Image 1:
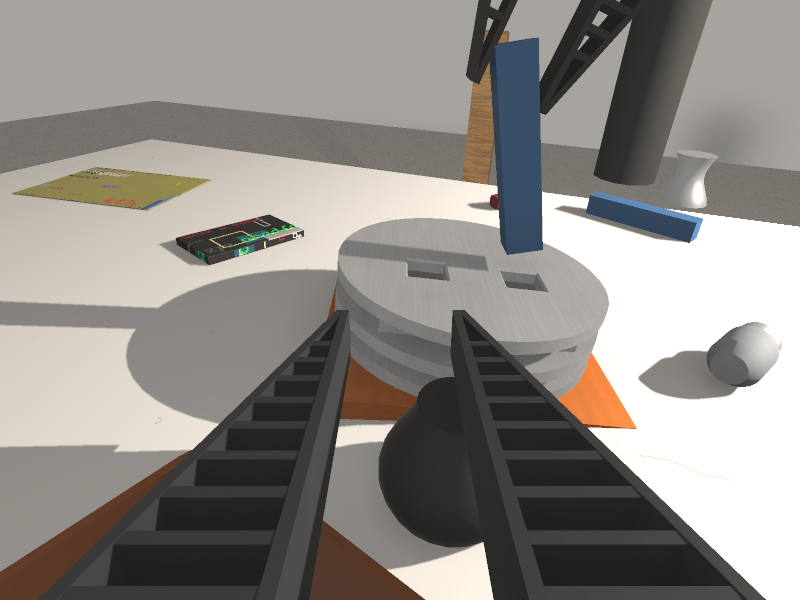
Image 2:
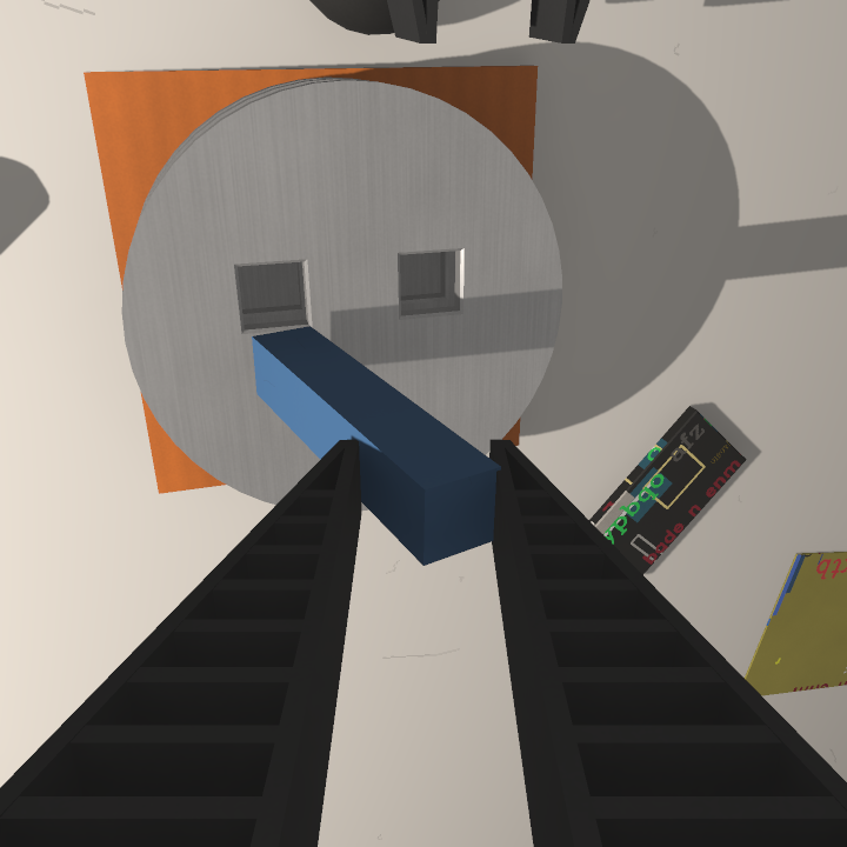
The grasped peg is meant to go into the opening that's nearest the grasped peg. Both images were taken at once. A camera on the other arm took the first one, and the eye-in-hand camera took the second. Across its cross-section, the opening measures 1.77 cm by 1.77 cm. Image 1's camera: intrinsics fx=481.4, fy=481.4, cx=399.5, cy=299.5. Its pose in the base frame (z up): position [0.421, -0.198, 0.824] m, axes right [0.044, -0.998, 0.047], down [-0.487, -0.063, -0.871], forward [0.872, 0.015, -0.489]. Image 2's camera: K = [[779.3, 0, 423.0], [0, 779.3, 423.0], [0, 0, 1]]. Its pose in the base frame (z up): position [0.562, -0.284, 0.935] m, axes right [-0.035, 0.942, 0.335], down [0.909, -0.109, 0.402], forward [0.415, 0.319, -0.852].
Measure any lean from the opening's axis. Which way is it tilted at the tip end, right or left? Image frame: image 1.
right

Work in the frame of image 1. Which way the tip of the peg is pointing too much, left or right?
It points too much to the right.

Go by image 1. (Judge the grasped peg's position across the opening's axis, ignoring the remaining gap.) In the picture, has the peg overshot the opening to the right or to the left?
It has overshot to the left.

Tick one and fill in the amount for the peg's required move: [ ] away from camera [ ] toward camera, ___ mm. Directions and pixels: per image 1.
Toward camera, 14 mm
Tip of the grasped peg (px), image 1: x=521, y=246
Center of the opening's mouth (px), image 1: x=522, y=279
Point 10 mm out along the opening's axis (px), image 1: x=528, y=260
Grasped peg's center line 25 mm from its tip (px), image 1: x=518, y=194
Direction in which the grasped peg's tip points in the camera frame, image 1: [0.15, 0.88, 0.45]
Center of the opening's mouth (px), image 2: x=274, y=297
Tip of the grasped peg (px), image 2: x=283, y=360
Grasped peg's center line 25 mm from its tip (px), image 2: x=322, y=394
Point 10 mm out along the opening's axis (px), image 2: x=277, y=307
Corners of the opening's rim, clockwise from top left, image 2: x=237, y=267, x=304, y=262, x=309, y=325, x=244, y=331
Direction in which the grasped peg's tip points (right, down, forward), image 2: [-0.52, -0.39, 0.76]
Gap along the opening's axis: 11 mm
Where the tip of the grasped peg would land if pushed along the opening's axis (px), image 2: x=279, y=347
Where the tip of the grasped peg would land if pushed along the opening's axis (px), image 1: x=515, y=266
